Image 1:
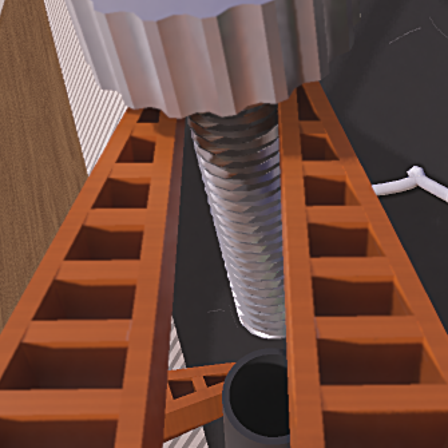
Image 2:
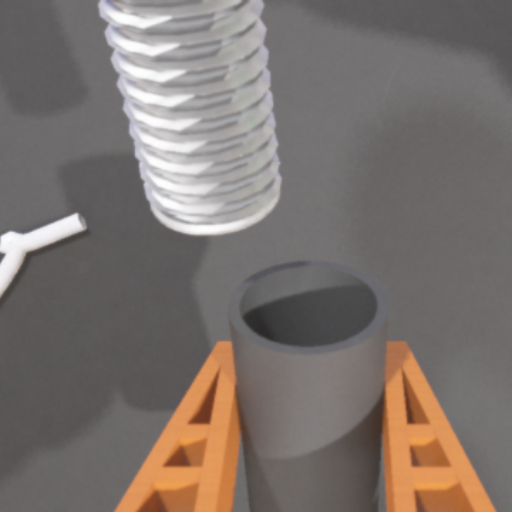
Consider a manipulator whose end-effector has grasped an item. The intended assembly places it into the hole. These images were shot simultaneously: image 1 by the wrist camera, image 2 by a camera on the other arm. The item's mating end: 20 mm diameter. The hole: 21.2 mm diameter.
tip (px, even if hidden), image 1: [276, 305]
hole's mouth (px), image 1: [272, 393]
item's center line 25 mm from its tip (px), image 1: [264, 241]
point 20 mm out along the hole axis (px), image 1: [273, 348]
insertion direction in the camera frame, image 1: [0.00, 0.77, 0.63]
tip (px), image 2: [216, 197]
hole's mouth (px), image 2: [308, 304]
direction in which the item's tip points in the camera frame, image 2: [0.04, 0.67, 0.74]
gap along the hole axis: 14.4 mm
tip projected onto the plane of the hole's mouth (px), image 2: [225, 279]
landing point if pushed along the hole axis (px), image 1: [276, 338]

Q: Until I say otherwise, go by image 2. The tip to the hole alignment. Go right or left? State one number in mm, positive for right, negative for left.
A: 12.8

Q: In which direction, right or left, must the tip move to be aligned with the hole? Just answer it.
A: right

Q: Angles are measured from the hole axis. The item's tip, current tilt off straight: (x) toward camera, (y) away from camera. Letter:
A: y

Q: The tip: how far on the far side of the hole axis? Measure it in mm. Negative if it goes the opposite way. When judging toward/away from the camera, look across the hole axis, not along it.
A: 8.2

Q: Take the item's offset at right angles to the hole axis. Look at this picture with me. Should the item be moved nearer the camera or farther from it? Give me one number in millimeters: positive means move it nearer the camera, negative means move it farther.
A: +8.2 mm

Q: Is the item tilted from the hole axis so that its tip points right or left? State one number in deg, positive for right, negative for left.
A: 3

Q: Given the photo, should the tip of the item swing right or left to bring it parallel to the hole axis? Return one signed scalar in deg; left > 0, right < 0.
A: 3
